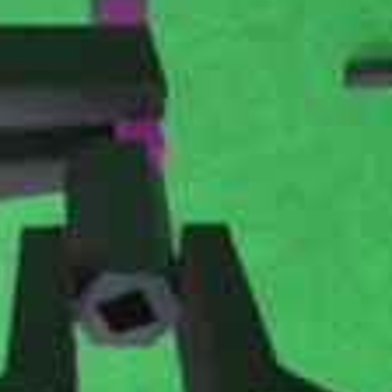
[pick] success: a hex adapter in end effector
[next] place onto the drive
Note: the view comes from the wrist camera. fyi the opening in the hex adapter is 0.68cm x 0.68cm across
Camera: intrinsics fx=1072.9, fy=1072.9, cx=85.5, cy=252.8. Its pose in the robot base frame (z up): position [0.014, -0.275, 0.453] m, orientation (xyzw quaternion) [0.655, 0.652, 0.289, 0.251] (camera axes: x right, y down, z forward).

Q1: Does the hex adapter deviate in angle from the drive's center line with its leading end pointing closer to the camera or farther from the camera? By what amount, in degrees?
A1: Farther, 4 degrees

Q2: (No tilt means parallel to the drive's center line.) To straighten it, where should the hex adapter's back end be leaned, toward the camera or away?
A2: It should be leaned away from the camera.

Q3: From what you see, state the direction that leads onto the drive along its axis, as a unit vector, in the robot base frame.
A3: [0.00, -0.02, -1.00]
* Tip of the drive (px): [145, 163]
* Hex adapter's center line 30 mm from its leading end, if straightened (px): [132, 318]
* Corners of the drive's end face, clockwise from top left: [125, 148], [166, 146], [164, 177], [124, 179]
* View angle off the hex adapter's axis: 37 degrees
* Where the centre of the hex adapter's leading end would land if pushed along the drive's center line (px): [112, 165]

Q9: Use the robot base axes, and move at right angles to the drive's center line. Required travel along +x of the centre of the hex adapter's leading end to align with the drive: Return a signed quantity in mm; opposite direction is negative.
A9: 0
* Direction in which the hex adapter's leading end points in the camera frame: [-0.04, -0.66, 0.75]
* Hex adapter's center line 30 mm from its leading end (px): [126, 308]

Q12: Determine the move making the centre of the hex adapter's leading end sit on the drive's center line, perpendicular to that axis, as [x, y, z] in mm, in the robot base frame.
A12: [-0.2, 5.1, -0.1]

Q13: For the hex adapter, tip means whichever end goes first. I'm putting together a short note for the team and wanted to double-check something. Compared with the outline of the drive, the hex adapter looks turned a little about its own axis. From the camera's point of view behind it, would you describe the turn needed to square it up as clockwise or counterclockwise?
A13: Clockwise

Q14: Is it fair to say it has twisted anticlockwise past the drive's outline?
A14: Yes
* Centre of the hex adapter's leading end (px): [113, 172]
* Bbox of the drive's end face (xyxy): [124, 146, 166, 179]
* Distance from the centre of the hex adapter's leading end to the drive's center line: 5 mm
